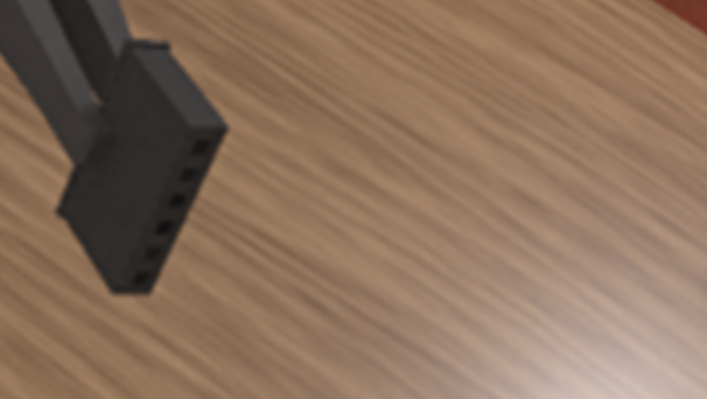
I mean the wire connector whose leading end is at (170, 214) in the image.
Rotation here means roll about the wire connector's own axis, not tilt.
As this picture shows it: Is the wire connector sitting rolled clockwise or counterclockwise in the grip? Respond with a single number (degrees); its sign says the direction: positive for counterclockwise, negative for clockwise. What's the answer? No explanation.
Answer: +6
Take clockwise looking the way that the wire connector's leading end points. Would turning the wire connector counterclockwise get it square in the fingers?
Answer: Yes
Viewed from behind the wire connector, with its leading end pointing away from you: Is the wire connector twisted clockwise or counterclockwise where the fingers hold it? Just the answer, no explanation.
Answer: Clockwise
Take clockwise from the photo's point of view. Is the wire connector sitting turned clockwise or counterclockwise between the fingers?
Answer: Counterclockwise
